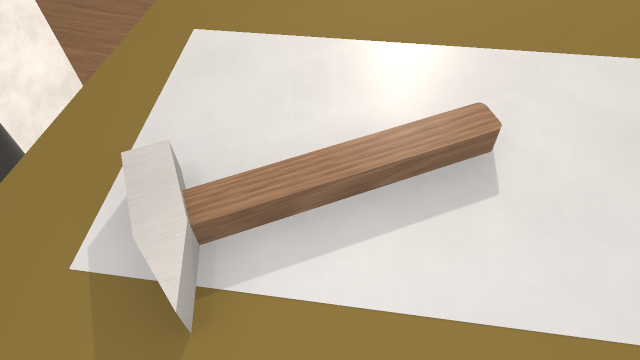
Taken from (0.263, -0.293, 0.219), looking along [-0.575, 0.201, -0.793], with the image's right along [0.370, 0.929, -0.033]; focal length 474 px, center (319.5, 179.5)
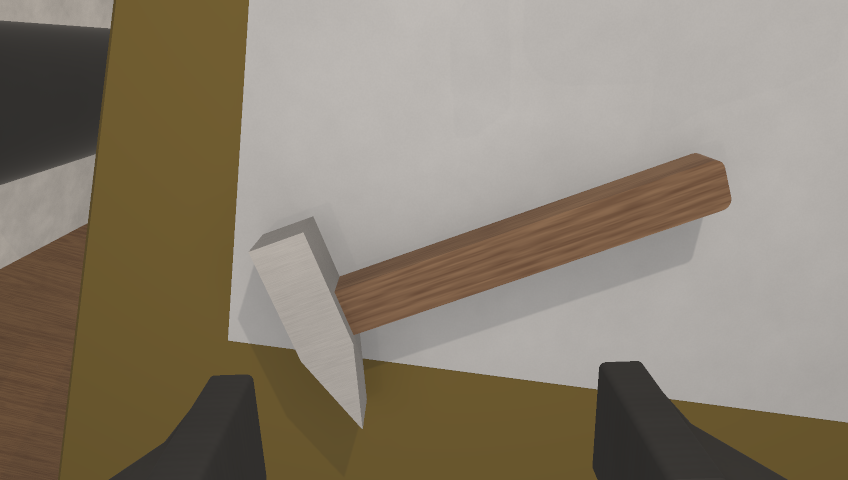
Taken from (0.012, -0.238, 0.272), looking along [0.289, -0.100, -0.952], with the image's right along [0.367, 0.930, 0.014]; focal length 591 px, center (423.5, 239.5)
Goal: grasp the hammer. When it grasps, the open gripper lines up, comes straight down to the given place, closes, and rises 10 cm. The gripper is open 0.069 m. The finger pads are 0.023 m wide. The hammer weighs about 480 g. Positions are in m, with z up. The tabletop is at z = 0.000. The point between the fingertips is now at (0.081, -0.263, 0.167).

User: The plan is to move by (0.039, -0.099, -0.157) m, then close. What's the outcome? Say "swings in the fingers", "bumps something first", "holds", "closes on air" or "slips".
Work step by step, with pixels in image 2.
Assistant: Open fingertips: (193, 361) and (333, 357)
Their height above the table: 0.010 m
Way in: a finger hits the hammer at (333, 396).
Answer: bumps something first
